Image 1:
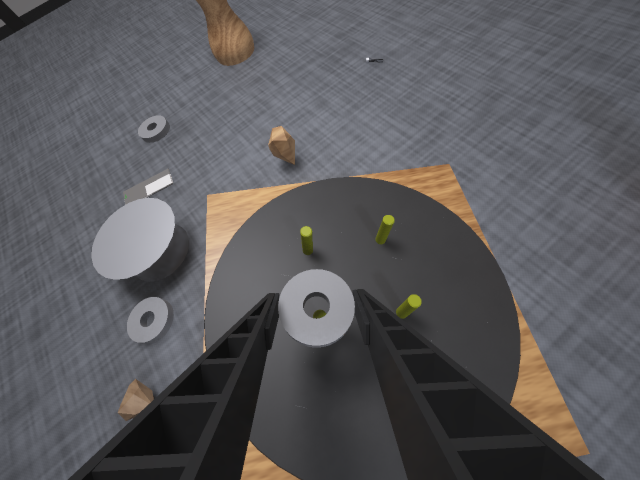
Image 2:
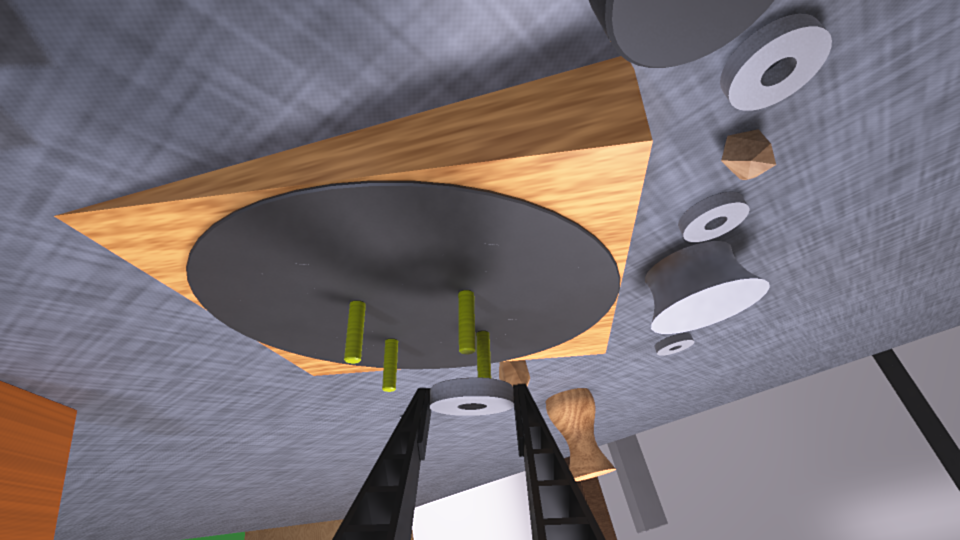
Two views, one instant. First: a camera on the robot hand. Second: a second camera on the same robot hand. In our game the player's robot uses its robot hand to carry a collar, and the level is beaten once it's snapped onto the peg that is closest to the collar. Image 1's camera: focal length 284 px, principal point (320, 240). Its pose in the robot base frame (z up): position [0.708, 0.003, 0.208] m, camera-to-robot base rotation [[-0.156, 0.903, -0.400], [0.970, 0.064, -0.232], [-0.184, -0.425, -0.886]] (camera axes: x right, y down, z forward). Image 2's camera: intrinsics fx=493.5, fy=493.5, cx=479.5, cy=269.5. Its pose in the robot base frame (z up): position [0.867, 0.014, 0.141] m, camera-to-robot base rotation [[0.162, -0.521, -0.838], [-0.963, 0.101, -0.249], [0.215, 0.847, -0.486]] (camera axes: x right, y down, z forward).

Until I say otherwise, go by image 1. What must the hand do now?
It's lined up and straight, so slide it straight on.
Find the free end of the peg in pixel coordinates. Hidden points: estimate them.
(319, 316)
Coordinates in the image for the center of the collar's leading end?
(316, 309)
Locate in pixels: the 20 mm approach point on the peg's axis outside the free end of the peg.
(319, 305)
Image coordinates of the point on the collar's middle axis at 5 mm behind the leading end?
(316, 306)
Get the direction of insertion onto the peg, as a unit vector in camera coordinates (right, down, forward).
[0.00, 0.46, 0.89]
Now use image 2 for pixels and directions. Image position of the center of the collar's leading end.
(471, 388)
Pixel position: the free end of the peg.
(467, 352)
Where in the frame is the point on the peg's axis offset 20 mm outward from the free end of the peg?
(468, 403)
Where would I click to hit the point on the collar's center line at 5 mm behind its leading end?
(472, 402)
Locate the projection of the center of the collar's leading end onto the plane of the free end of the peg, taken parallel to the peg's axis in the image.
(470, 351)
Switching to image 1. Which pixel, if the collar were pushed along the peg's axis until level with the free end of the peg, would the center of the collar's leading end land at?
(316, 316)
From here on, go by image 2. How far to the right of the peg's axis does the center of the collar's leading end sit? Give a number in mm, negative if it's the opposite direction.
1
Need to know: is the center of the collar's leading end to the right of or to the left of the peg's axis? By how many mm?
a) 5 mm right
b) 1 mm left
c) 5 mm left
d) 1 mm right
d
